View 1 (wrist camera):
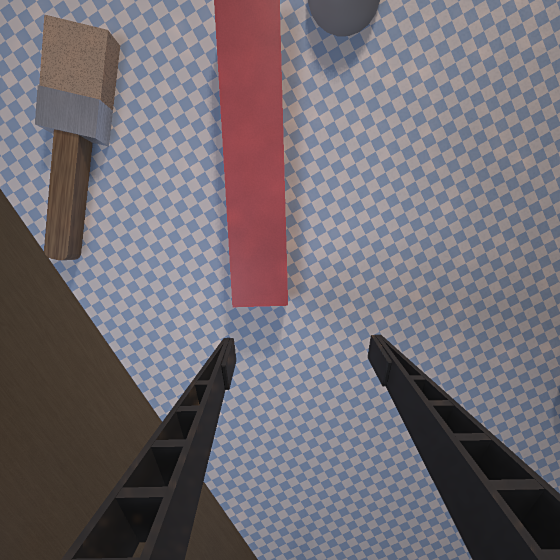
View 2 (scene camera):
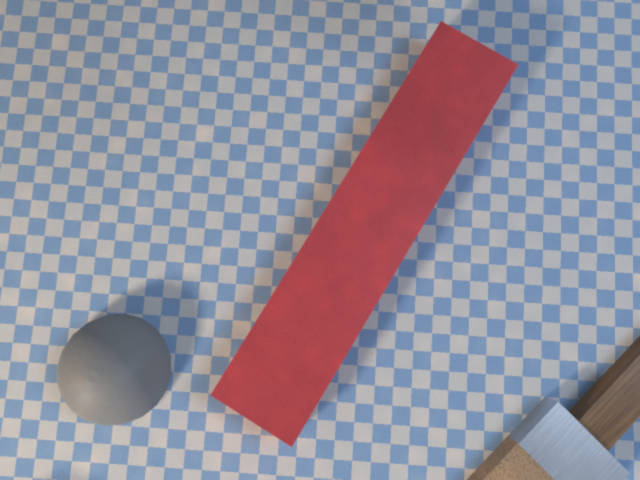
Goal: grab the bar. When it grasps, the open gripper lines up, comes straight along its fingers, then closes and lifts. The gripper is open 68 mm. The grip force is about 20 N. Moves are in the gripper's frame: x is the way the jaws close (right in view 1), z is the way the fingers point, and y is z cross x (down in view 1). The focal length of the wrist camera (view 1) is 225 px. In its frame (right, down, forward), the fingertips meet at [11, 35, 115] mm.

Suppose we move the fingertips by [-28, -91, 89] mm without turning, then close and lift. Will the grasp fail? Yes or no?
No

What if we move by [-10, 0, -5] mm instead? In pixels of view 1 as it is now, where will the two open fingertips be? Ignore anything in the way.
[214, 356] and [352, 353]

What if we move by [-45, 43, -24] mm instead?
[141, 455] and [282, 452]

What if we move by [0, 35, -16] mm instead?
[236, 425] and [371, 422]

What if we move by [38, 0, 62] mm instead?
[298, 294] and [387, 292]

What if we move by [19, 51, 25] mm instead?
[276, 383] and [374, 381]

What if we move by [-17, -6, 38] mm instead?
[218, 304] and [322, 302]

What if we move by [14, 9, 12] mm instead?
[264, 348] and [382, 345]
